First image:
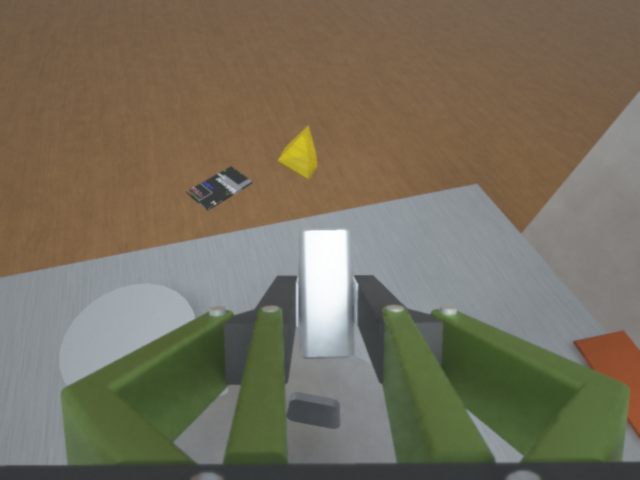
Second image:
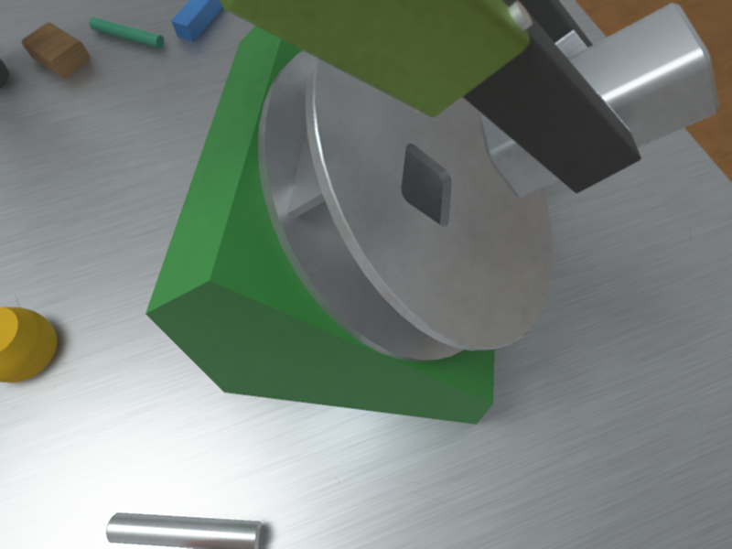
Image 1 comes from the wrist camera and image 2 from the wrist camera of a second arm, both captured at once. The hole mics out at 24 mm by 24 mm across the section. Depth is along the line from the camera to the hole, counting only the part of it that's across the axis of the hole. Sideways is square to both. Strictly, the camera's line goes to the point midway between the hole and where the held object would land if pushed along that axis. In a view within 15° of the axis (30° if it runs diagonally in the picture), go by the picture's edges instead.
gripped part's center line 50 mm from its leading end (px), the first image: (324, 242)
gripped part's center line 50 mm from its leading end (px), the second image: (677, 67)
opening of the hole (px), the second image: (427, 185)
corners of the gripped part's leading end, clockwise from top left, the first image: (303, 348), (347, 347), (353, 358), (302, 359)
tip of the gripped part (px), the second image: (497, 153)
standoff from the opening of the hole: 0.0278 m
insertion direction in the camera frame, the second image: [-0.68, 0.26, 0.69]
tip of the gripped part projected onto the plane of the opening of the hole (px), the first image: (316, 409)
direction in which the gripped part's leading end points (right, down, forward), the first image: [0.02, 1.00, -0.07]
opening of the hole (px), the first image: (314, 409)
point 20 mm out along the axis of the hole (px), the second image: (476, 161)
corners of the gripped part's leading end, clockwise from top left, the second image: (476, 108), (504, 148), (517, 198), (488, 160)

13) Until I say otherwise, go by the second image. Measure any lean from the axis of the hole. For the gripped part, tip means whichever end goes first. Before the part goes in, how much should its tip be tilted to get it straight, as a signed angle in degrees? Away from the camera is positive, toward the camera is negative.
+16°
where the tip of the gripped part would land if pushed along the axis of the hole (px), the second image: (427, 187)
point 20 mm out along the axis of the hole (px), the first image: (321, 368)
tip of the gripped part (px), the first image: (326, 352)
